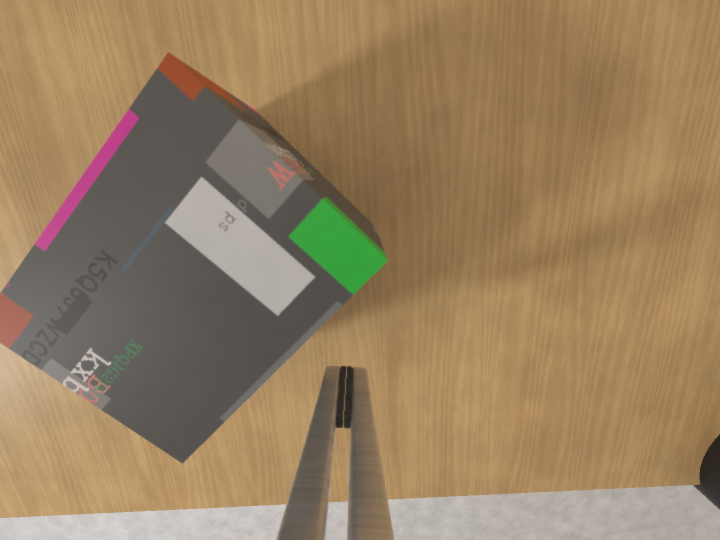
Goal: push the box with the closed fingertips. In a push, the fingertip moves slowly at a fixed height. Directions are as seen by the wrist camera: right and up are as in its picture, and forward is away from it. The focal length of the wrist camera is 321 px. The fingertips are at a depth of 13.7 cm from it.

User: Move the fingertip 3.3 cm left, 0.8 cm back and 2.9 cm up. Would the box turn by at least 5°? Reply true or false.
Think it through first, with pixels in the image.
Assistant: The push goes from (346, 371) to (262, 304).
In the image, it goes mostly left.
The center of mass is at (223, 265). Projected to the push's height, it's at (217, 268).
The push's line passes through the center of mass.
Pushing left, through the center of mass, slides it with almost no turn.
Answer: false
